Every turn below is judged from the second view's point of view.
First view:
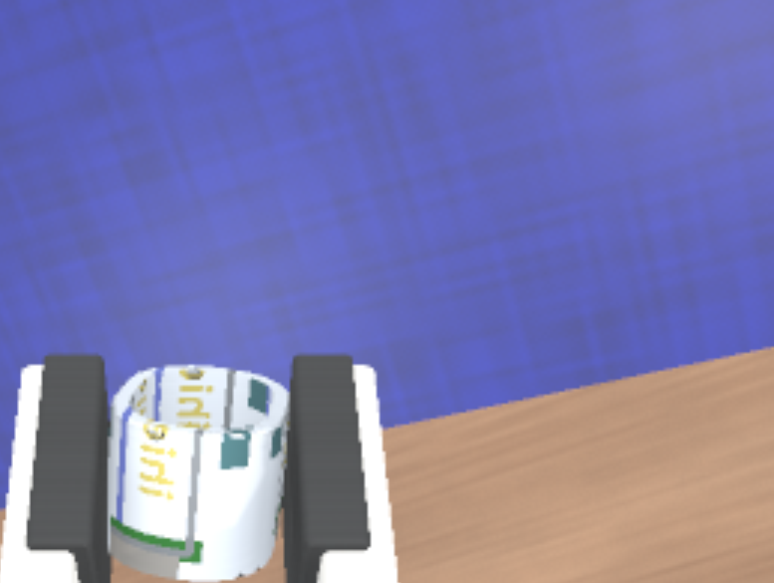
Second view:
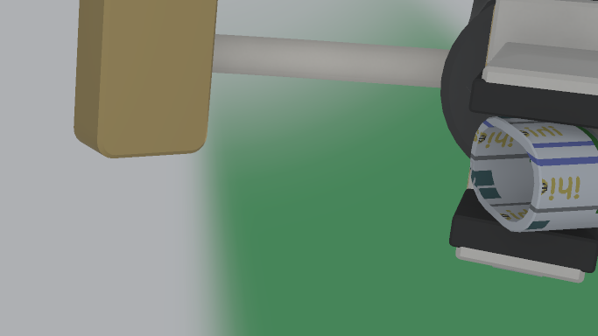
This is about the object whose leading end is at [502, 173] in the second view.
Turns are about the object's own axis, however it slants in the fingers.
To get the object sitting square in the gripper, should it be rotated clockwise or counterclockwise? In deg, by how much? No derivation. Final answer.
Counterclockwise, 11 degrees
